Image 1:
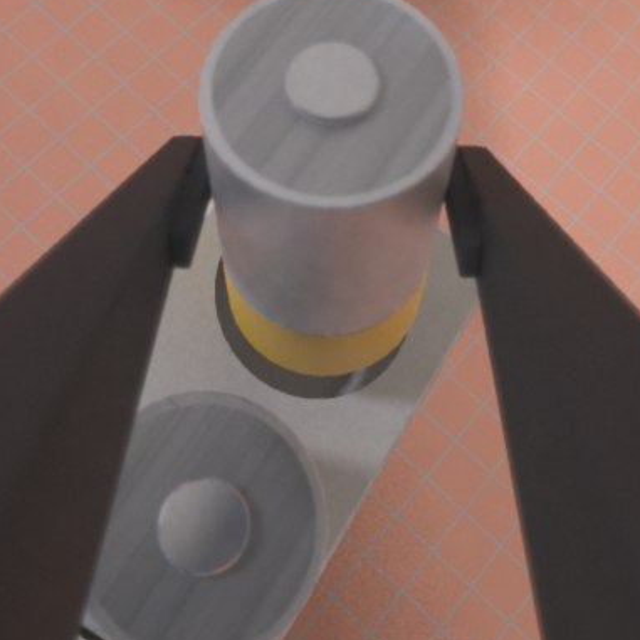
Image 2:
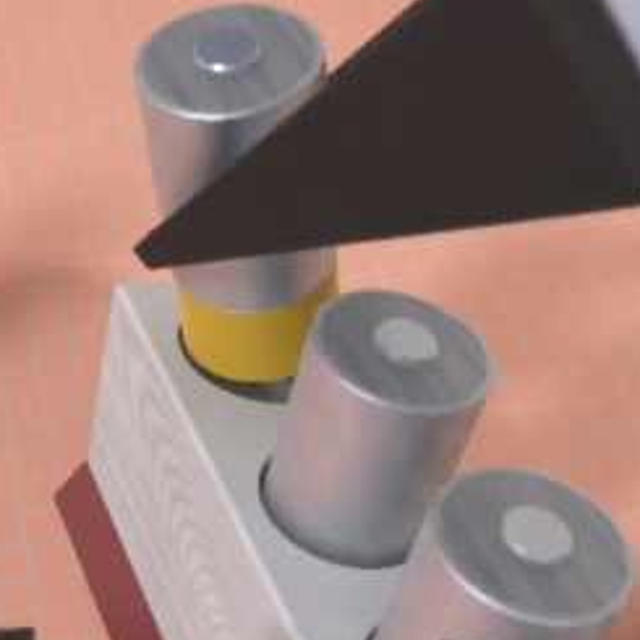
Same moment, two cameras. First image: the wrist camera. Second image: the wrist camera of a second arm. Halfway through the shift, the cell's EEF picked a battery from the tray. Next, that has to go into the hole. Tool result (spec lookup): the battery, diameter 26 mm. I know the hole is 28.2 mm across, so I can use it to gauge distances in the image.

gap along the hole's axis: 4.0 mm
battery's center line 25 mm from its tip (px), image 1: (328, 199)
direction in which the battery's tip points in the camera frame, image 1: [-0.04, 0.53, 0.84]
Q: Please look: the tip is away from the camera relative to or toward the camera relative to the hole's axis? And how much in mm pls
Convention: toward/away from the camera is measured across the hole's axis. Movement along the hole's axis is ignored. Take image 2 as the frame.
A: away, 0.4 mm
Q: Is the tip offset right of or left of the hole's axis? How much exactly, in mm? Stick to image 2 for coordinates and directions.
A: left, 0.7 mm
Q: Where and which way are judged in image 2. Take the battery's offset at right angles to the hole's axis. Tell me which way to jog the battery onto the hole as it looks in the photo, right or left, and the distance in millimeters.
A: Right, 0.7 millimeters
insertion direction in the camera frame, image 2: [-0.21, 0.67, 0.72]
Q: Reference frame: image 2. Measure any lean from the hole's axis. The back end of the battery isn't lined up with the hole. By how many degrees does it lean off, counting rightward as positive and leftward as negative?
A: -16°
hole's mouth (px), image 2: (261, 346)
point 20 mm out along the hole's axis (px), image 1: (361, 261)
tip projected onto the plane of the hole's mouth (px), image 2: (257, 344)
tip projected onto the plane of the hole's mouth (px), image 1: (316, 287)
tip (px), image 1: (324, 281)
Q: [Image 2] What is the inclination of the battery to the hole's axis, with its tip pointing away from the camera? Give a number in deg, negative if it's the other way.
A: +10
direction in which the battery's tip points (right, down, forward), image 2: [0.08, 0.58, 0.81]
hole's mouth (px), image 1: (316, 293)
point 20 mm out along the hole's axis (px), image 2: (287, 246)
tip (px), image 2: (262, 325)
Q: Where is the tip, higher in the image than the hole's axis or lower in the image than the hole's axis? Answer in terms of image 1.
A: higher
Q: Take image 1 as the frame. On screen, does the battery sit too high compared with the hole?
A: Yes
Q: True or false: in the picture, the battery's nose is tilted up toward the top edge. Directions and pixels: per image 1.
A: False
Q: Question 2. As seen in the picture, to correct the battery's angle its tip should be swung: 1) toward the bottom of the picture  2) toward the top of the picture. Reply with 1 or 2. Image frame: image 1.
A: 2
